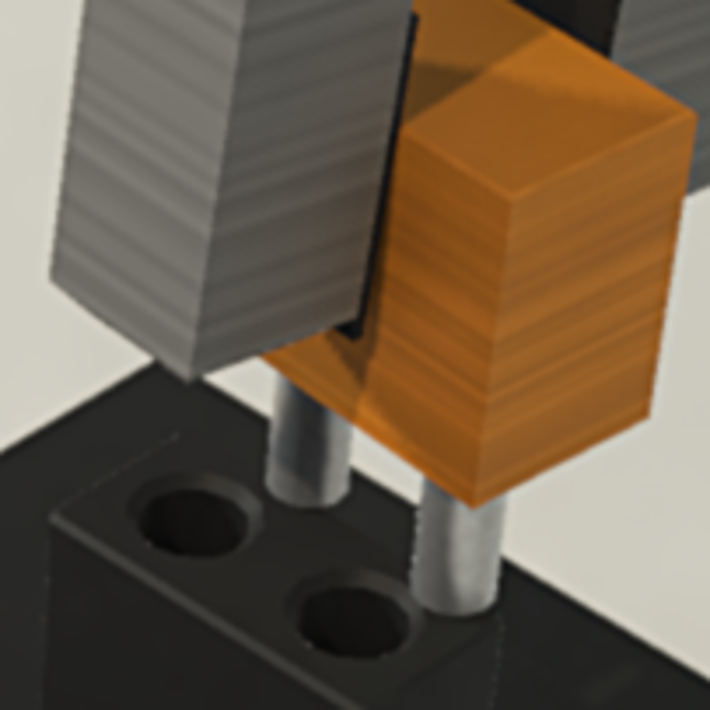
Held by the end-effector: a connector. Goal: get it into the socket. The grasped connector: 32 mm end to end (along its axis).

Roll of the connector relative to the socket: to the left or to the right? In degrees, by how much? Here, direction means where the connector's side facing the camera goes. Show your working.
Across its tip, its midline runs from x=280, y=462 to x=480, y=608
Matched to the socket, that would run from x=269, y=468 to x=491, y=602
So it's rolled about 6° to the left
=> 6 deg left
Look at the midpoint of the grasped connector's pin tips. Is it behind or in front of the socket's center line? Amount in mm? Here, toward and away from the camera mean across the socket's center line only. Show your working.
Tip at x=378, y=534, socket at x=273, y=563
Gap along the axis ≈ 0.1 mm
Pushed straight in, it lands at x=378, y=536
Its miss has a component of 36.6 px away from the viewer
Scale that way ≈ 11.13 px/mm
Offset = 36.6 / 11.13 = 3.3 mm
=> 3.3 mm behind
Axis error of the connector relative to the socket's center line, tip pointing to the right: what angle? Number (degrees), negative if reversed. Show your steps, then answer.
Tip at x=378, y=534
30 mm back along its center line: x=428, y=84
If it were straight, that would be at x=428, y=84
The difference has a component of 0.0 px to the right
At about 19.46 px/mm, that's 0.0 / 19.46 = 0.0 mm
Its top leans asin(0.0 / 30) = 0° that way
=> 0
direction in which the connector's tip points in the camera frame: [0.01, 0.77, 0.64]
